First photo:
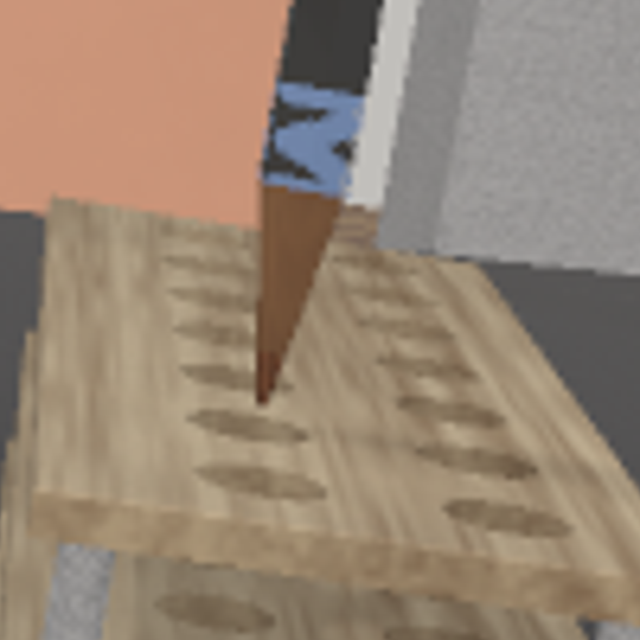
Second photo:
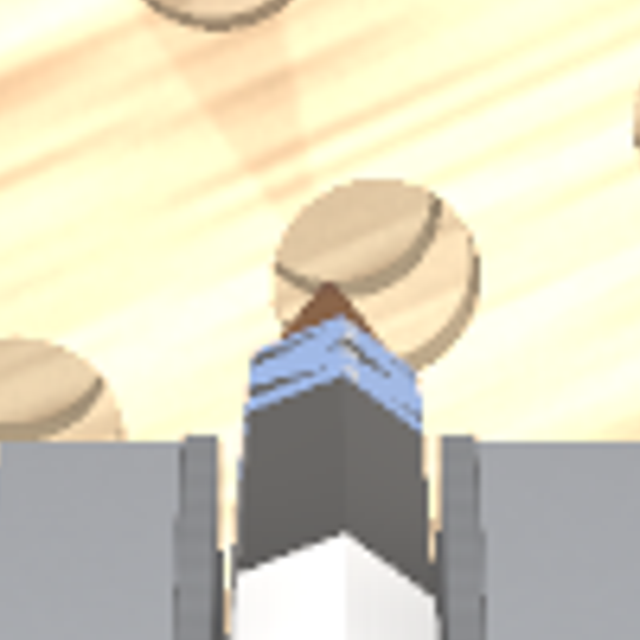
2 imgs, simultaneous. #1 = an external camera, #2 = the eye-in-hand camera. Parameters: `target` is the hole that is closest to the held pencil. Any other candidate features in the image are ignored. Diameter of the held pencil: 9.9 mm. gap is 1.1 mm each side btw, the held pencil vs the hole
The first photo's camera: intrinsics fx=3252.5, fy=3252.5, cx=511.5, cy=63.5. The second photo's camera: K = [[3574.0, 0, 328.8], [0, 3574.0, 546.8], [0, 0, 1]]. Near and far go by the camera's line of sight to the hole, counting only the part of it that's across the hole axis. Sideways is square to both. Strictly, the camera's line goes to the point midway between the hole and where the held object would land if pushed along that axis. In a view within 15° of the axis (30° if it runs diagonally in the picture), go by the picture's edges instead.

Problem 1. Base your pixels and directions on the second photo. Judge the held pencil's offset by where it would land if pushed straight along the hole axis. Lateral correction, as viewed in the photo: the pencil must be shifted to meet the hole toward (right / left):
Right

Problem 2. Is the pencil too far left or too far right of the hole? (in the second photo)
left

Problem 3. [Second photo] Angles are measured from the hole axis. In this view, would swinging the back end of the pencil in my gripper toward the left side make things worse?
Yes

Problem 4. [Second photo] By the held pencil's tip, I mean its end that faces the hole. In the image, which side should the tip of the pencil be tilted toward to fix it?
Left
